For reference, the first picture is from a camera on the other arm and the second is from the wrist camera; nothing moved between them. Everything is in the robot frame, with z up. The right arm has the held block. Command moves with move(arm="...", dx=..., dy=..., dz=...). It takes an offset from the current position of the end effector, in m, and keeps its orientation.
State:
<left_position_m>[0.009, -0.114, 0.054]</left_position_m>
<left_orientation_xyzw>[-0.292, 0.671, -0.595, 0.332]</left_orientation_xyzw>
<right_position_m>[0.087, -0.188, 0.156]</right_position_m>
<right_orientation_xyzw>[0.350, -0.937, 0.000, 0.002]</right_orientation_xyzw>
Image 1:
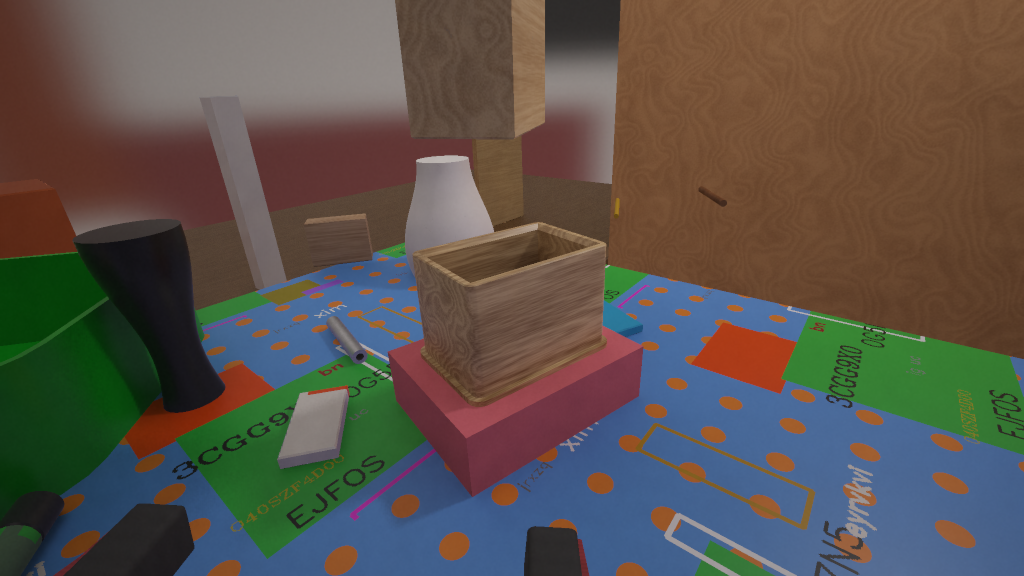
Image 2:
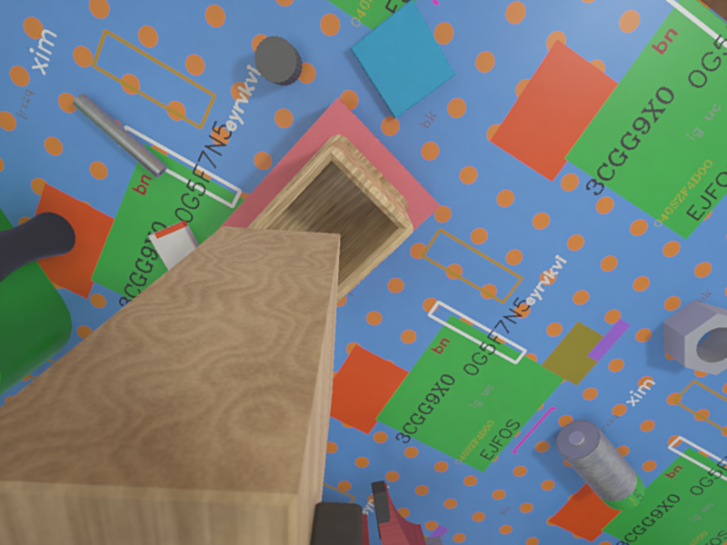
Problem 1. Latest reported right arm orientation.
[0.350, -0.937, 0.000, 0.002]
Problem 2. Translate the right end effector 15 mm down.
move(arm="right", dx=0.000, dy=0.000, dz=-0.015)
